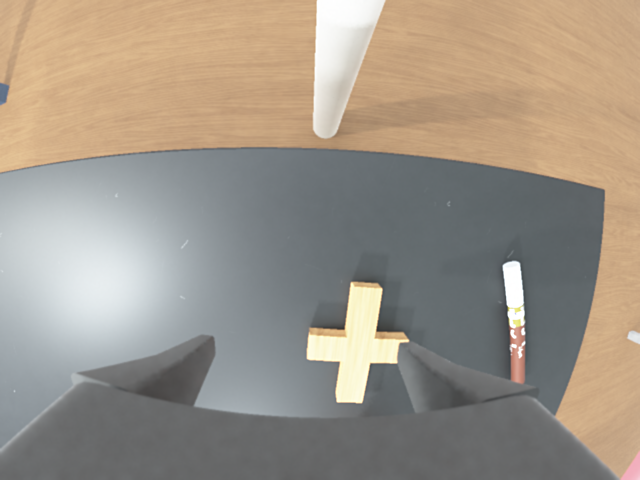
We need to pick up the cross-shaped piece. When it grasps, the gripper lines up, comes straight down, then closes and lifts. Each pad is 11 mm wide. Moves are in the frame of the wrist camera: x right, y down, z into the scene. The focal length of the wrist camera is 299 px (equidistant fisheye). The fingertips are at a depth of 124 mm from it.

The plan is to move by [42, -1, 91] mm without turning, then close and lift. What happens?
The fingers miss it, and close on air.
